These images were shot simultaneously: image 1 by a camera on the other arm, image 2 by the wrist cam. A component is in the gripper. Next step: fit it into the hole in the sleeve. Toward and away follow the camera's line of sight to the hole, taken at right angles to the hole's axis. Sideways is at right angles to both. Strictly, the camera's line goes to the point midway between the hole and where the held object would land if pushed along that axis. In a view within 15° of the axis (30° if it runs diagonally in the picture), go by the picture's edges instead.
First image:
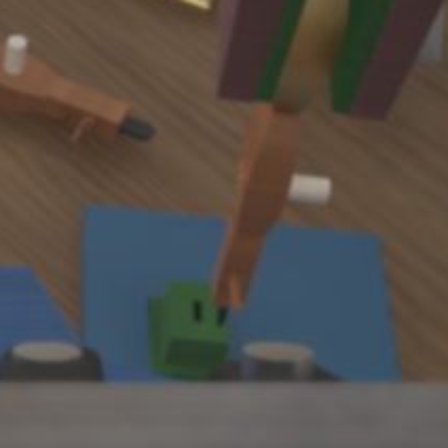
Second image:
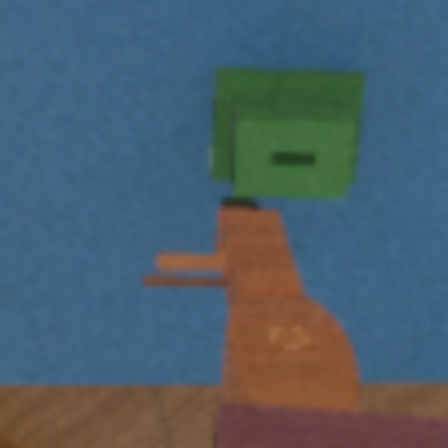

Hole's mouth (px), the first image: (198, 310)
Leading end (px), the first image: (218, 320)
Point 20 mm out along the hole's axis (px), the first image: (223, 231)
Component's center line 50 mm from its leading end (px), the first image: (292, 79)
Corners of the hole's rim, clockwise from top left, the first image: (193, 299), (202, 300), (203, 321), (194, 320)
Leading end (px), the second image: (237, 200)
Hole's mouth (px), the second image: (293, 160)
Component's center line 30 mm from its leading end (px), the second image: (283, 358)
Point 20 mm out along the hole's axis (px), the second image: (311, 254)
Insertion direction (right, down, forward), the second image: [-0.19, -0.53, 0.82]
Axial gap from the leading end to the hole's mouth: 5.6 mm
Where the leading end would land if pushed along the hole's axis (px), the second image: (234, 174)
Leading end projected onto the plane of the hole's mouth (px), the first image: (211, 341)
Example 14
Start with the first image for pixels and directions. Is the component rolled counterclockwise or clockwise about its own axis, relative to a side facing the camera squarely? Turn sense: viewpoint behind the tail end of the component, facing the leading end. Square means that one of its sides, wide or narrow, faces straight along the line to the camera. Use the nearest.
Counterclockwise
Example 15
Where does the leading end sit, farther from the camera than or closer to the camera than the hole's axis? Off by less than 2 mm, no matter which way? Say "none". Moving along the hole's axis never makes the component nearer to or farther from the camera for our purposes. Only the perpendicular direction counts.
Closer
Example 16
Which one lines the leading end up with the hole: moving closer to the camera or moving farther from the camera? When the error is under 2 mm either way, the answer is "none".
Farther
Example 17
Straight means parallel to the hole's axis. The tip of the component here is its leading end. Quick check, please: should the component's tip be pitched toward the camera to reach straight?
No
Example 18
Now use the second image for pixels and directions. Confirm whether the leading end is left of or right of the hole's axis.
Left
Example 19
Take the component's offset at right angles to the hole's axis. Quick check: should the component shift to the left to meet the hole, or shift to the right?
It should shift to the right.
